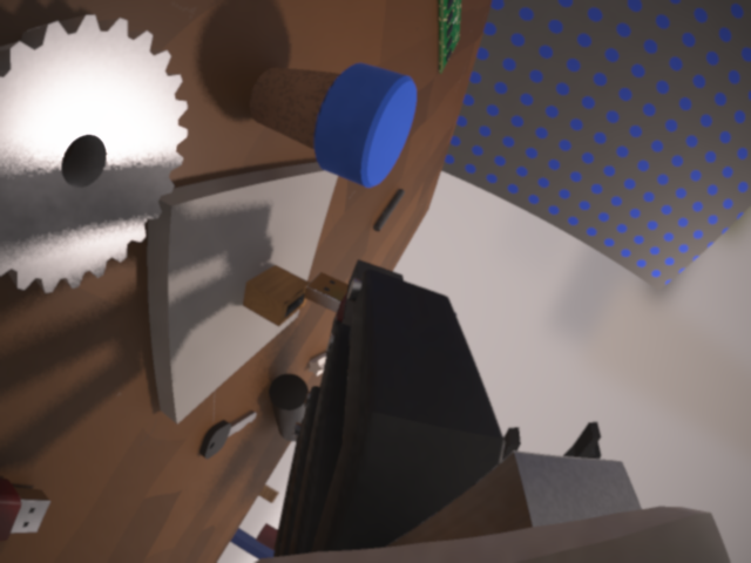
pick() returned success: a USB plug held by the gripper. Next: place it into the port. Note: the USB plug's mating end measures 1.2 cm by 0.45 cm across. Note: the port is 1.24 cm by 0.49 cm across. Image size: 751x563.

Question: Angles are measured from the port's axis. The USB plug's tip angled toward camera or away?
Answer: toward
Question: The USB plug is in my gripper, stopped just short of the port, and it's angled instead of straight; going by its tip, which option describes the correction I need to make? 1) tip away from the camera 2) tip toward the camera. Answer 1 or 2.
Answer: 1
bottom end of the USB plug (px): (312, 284)
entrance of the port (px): (295, 304)
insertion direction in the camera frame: [-0.88, -0.44, 0.17]
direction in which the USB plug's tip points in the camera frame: [-0.91, -0.41, 0.08]
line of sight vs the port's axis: 71 degrees
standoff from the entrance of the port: 1.7 mm
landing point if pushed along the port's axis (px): (307, 281)
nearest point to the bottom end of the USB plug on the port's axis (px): (300, 306)
